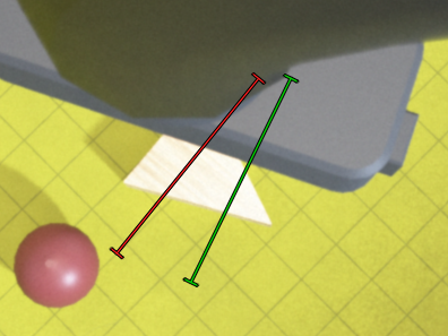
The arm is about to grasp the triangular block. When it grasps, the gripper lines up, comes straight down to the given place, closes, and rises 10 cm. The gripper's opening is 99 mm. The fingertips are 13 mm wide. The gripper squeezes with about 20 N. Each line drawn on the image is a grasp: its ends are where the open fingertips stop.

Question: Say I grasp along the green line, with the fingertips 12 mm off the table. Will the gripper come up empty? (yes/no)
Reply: no
